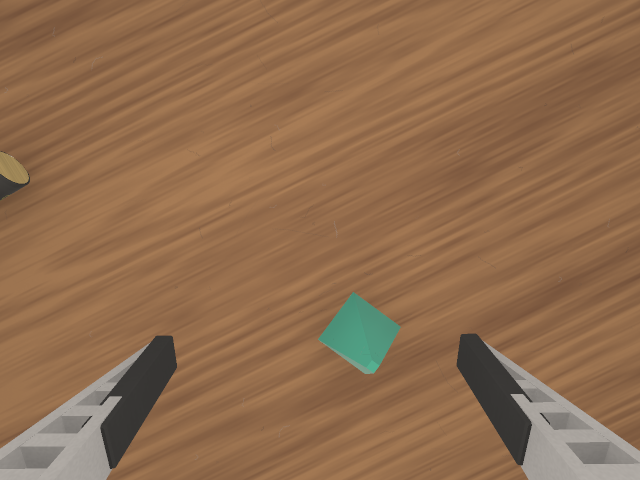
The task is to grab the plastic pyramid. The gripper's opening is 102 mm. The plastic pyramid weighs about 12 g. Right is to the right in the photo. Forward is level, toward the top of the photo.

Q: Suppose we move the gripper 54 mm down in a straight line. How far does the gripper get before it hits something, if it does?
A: About 41 mm
